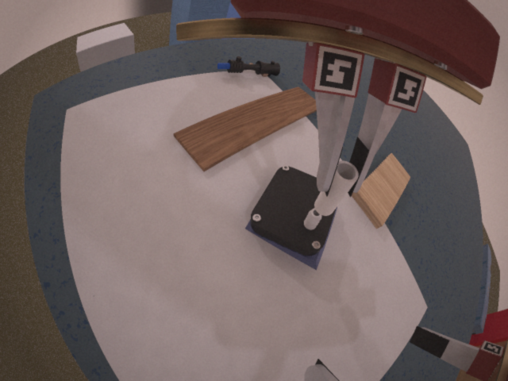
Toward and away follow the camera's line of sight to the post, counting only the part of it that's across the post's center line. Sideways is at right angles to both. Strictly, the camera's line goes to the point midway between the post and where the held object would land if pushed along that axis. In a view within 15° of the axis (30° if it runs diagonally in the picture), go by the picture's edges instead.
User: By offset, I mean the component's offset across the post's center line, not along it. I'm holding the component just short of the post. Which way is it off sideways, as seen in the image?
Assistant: Right.
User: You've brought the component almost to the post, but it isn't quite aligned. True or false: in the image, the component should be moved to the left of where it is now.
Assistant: True
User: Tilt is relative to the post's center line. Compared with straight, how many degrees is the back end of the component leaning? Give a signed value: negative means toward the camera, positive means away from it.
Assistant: -5°
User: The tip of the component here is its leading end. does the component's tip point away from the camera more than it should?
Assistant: yes
